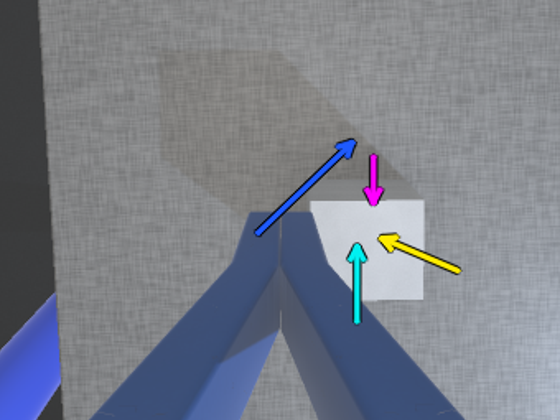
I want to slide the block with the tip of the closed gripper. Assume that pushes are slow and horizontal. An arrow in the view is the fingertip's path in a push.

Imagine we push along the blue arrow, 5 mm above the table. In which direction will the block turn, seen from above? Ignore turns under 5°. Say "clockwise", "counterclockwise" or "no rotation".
clockwise
